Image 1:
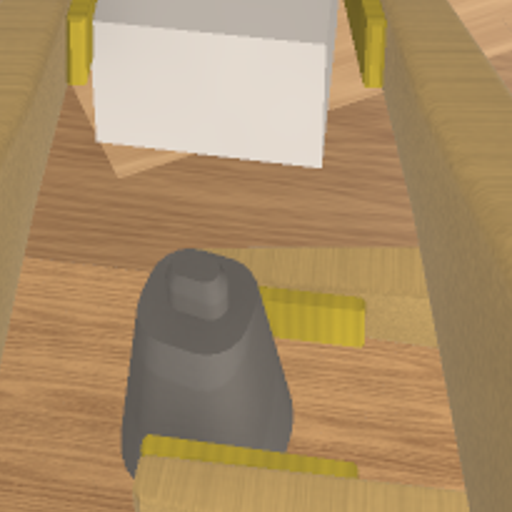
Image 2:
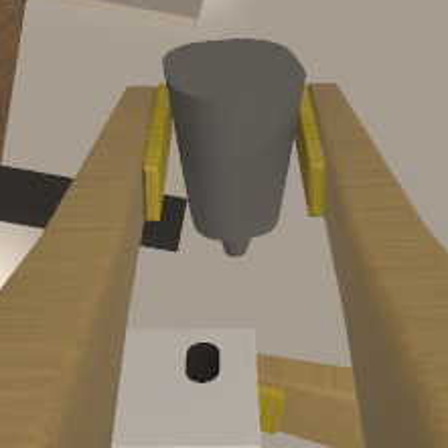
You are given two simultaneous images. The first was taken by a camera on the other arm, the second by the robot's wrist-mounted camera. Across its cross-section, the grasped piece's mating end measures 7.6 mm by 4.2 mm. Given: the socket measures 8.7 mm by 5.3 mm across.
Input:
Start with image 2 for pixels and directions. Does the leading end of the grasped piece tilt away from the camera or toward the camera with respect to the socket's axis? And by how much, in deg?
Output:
2 degrees away
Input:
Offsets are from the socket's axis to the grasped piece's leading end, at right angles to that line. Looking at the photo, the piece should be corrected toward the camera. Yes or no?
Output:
No
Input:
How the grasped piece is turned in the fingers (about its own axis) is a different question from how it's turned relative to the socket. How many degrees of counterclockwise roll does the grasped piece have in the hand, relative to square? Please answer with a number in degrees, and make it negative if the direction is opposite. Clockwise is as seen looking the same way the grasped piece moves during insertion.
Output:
11
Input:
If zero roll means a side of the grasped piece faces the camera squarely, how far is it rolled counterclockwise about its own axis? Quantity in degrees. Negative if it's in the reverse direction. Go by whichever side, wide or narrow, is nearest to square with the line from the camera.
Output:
11
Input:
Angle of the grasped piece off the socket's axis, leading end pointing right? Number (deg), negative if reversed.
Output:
2
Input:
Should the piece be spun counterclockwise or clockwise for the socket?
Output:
Clockwise
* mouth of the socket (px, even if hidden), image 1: [186, 96]
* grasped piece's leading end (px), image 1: [195, 266]
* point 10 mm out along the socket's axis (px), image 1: [188, 164]
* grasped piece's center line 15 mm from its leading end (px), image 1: [202, 353]
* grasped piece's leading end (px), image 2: [233, 244]
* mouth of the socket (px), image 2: [202, 361]
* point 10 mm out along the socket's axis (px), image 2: [204, 304]
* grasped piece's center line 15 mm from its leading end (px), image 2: [233, 152]
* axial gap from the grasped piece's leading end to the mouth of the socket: 21.0 mm
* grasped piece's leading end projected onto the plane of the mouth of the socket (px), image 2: [229, 369]
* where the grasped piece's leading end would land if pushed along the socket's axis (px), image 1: [192, 125]
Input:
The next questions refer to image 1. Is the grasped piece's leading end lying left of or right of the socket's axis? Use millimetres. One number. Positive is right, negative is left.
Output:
0.6
